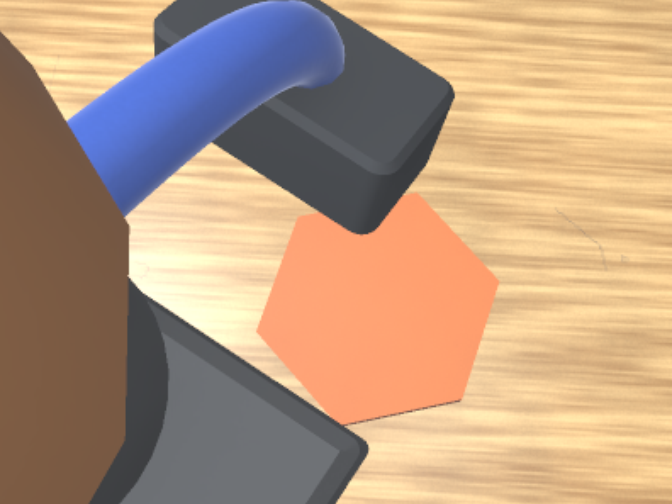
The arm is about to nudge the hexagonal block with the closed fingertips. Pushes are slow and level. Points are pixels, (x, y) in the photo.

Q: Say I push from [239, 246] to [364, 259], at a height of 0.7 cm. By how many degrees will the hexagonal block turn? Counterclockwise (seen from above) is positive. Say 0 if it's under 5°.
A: -25
